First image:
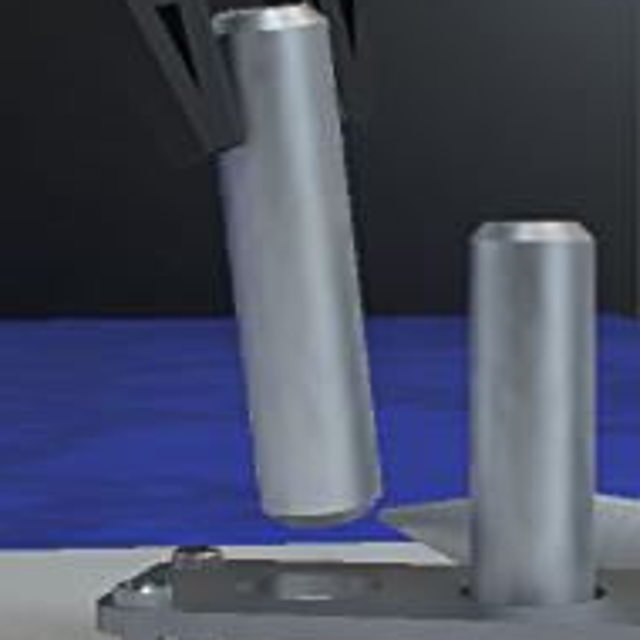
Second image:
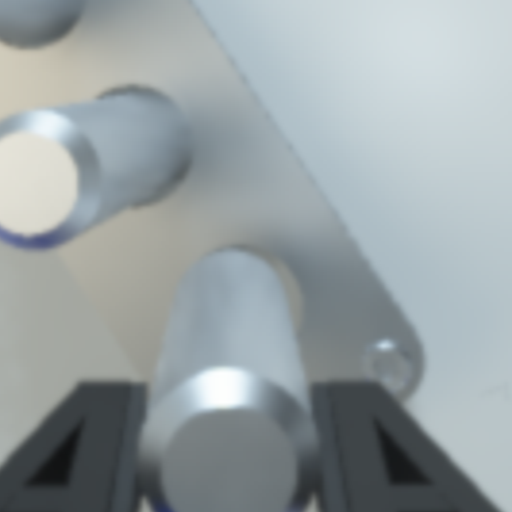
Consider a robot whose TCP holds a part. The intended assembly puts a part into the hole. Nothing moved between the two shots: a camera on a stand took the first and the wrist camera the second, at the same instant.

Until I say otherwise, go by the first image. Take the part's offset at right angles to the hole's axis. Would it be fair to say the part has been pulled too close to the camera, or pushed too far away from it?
pulled

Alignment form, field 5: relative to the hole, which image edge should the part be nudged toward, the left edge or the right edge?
Left edge

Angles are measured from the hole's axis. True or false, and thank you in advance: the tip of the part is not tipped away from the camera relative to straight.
False

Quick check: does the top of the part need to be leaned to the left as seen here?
No.

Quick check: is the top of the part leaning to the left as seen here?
Yes.
